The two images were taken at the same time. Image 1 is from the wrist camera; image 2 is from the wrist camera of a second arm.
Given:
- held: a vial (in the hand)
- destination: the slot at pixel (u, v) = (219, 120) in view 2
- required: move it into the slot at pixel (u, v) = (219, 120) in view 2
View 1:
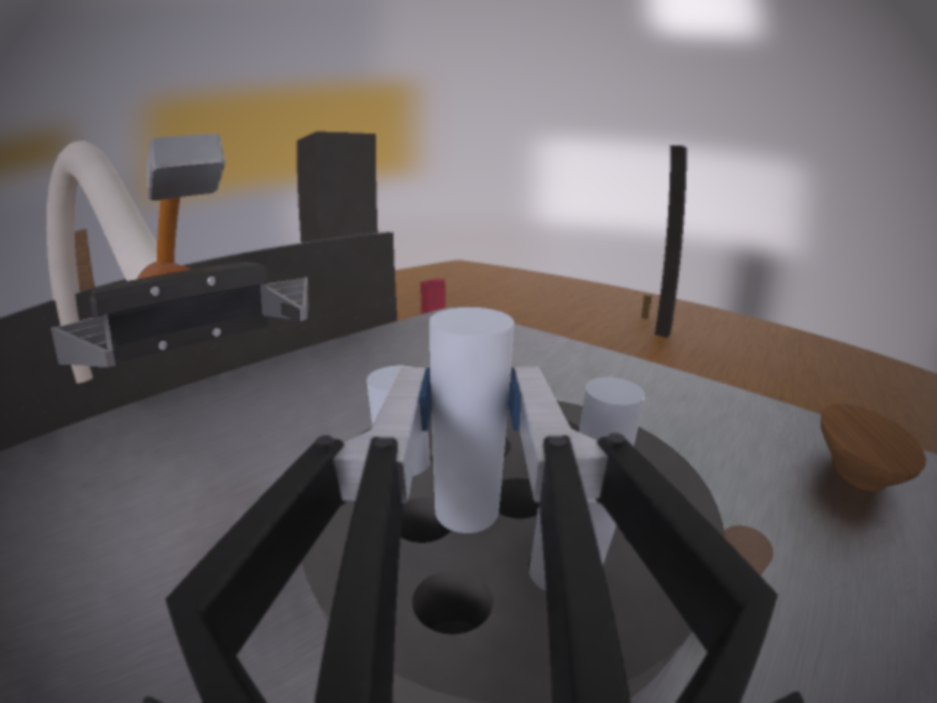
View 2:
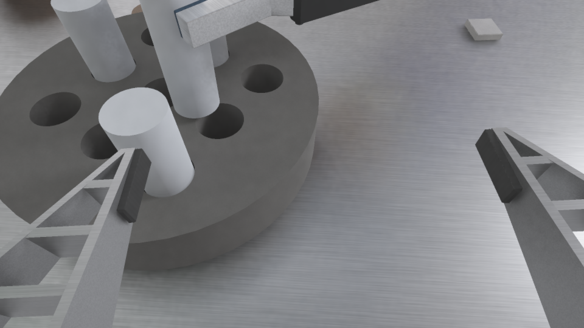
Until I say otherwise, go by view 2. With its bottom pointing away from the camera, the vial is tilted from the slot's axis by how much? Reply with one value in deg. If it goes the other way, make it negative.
-2
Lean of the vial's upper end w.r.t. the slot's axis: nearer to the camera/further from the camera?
Further
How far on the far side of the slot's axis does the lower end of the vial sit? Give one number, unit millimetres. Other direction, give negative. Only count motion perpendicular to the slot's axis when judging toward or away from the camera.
16.2
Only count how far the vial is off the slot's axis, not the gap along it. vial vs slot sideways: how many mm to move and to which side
10.5 mm, right
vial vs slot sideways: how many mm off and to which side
10.5 mm, left
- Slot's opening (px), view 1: (422, 518)
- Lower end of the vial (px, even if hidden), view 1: (466, 511)
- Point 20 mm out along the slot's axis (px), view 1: (419, 484)
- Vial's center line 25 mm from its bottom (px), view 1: (468, 468)
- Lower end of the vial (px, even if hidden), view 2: (197, 103)
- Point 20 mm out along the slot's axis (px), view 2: (214, 95)
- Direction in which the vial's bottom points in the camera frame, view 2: [-0.04, 0.61, 0.79]
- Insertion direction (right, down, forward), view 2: [-0.02, 0.57, 0.82]
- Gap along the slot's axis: 1.7 mm
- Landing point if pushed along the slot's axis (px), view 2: (197, 105)
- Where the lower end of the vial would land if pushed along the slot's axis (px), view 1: (466, 513)
